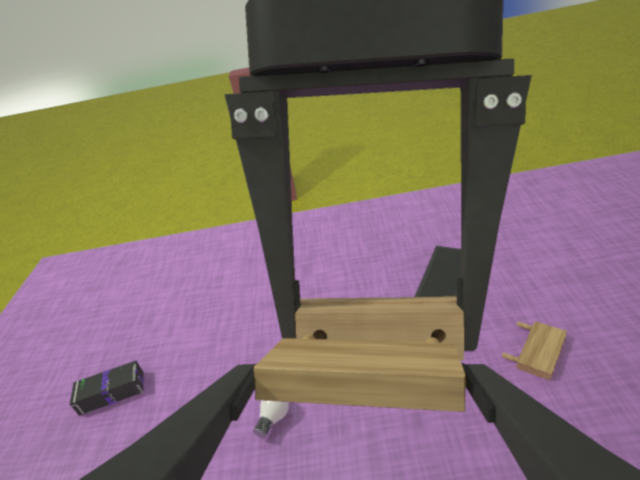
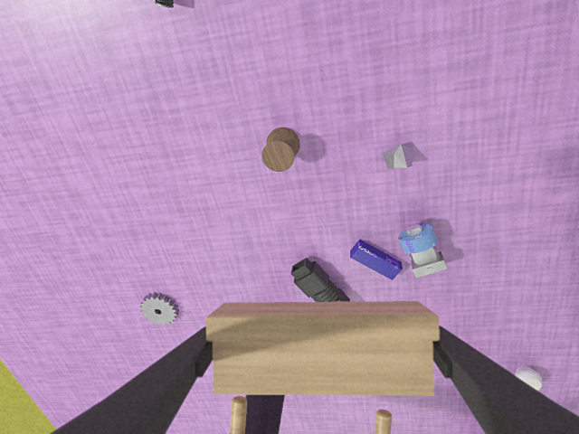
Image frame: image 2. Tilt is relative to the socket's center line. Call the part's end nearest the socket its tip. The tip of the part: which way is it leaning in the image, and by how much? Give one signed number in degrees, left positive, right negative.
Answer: -4.9°
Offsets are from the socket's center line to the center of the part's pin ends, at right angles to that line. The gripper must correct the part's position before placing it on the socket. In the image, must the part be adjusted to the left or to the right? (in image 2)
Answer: To the right
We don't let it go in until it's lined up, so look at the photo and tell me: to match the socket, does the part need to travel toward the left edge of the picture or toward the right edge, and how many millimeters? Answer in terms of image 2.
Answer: Toward the right edge, 3.5 mm
